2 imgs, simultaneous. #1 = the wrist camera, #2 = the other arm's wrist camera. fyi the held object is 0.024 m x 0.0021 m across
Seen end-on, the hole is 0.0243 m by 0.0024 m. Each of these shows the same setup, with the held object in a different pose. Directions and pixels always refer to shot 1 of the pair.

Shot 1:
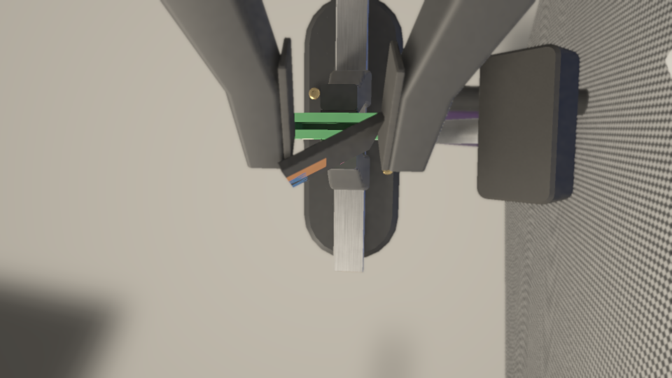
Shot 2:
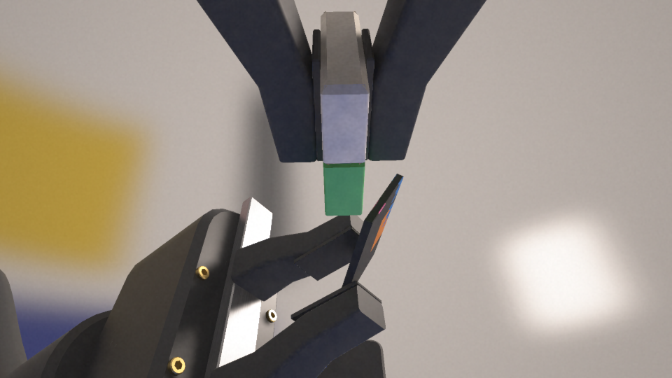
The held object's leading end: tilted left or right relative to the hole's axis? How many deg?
Left, 8°

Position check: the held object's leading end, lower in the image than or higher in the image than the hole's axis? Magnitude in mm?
Lower, 11 mm

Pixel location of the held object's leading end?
(329, 165)

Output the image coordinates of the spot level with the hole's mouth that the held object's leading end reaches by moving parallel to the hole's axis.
(334, 163)

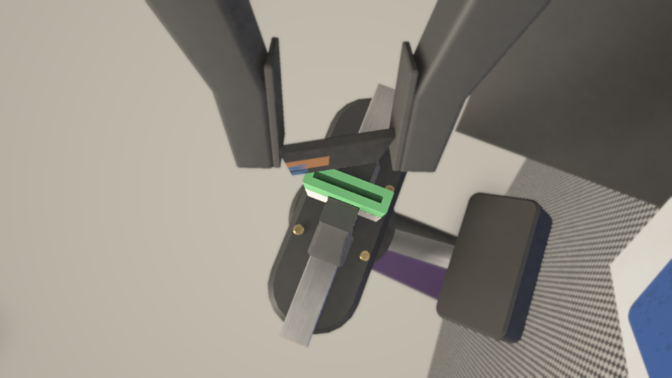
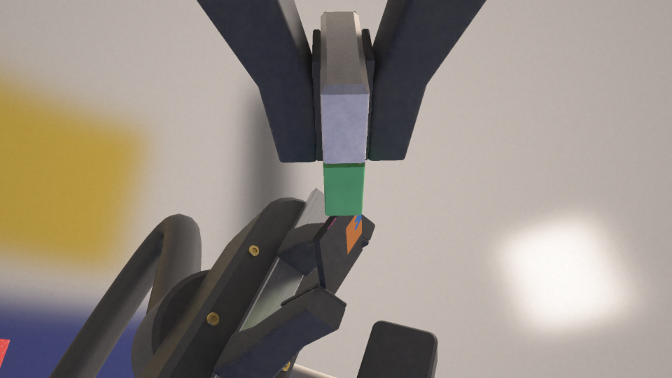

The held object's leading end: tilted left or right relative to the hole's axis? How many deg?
Left, 1°

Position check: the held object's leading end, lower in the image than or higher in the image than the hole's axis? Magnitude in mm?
Higher, 3 mm

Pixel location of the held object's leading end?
(333, 165)

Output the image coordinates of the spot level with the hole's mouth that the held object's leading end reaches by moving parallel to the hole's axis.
(334, 179)
